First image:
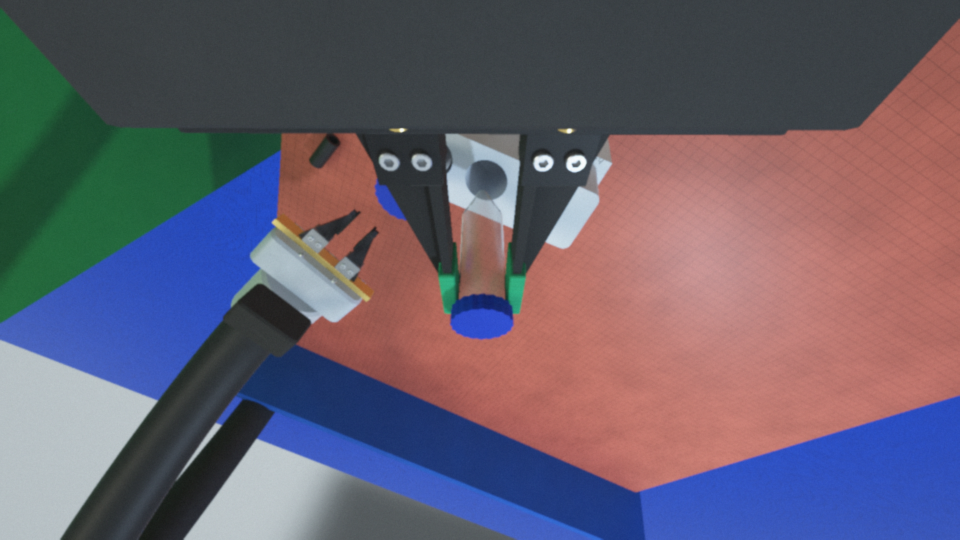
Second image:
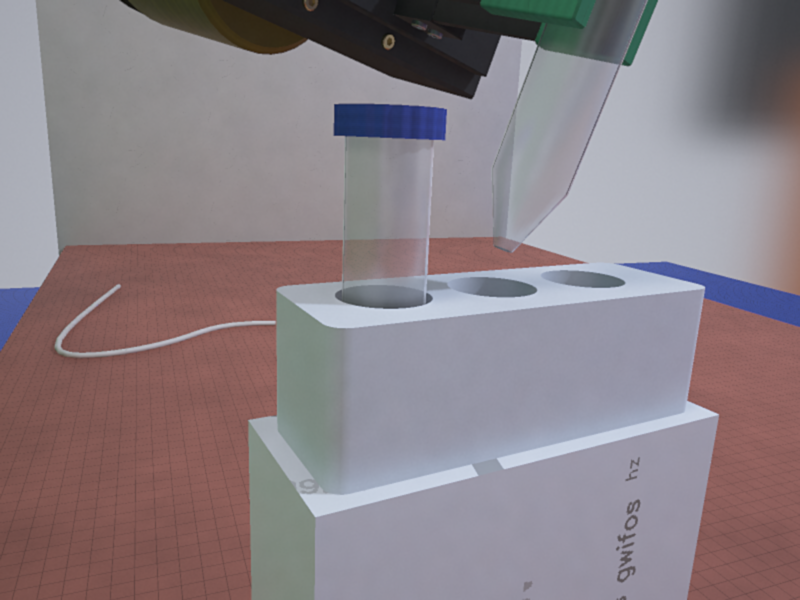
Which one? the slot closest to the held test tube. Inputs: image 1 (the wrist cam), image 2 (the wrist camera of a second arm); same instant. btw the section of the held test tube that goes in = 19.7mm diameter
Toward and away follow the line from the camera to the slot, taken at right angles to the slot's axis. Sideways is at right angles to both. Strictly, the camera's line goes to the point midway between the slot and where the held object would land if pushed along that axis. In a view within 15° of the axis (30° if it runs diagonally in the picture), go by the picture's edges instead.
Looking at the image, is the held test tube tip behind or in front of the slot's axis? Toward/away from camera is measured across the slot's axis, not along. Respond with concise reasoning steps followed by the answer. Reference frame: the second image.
The second image: tip at [502, 249], slot at [491, 286]
The first image: tip at [482, 193], slot at [486, 180]
Let g be the gap along the axis, d the offset away from the second image's camera, and s the offset to the right in the second image
s ≈ 2.0 mm
In the second image it looks 9.5 mm out along the axis: 0.98 g + 0.22 d = 9.5
In the first image it looks 6.6 mm out along the axis: 0.47 g - 0.72 d + 0.51 s = 6.6
Solving: g = 10.0 mm, d = -1.2 mm
Answer: In front
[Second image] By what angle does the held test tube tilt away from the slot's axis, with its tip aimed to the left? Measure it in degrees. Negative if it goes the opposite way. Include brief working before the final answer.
Tip at [502, 249]
50 mm back along its center line: [581, 48]
If it were straight, that would be at [519, 36]
The difference has a component of 63.0 px to the right
At about 4.39 px/mm, that's 63.0 / 4.39 = 14.4 mm
Its back end leans asin(14.4 / 50) = 17° that way, so its tip points to the left
Answer: 17
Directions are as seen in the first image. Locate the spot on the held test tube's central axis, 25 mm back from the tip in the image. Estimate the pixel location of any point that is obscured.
[482, 228]
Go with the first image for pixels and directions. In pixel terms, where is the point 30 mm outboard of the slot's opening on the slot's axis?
[473, 209]
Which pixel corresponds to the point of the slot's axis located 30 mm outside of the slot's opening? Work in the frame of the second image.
[501, 167]
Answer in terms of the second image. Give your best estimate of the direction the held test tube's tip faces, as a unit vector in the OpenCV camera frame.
[-0.33, 0.91, 0.24]
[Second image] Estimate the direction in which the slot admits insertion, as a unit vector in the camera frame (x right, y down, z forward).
[-0.04, 0.97, 0.24]
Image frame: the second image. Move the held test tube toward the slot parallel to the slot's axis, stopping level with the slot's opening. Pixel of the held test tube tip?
[499, 288]
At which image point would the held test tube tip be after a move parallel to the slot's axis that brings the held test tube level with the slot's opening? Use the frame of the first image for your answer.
[486, 184]
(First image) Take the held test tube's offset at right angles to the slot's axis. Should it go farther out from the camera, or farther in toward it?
Farther in toward the camera, 2.1 mm.
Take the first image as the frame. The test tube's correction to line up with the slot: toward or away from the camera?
Toward
